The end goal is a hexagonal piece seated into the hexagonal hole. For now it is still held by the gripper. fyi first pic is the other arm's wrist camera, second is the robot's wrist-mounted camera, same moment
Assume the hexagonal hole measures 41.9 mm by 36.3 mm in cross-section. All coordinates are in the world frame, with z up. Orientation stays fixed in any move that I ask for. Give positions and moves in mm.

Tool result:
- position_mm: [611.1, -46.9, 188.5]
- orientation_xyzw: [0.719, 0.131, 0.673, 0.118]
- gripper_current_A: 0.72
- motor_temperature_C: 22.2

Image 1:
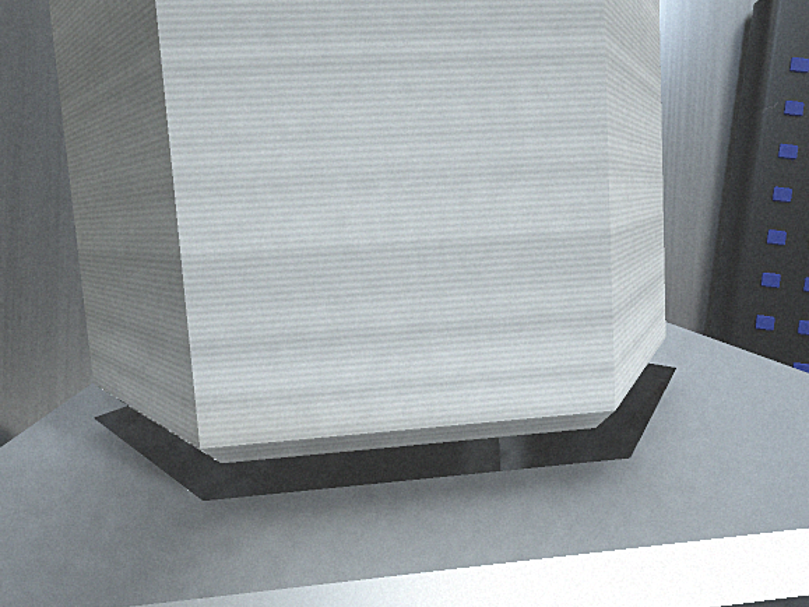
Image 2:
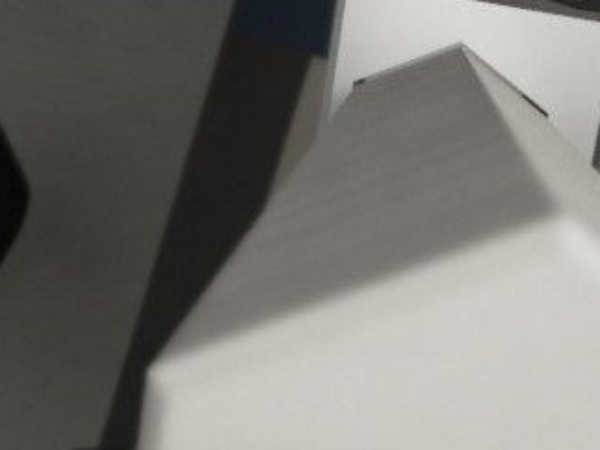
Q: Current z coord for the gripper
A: 188.5
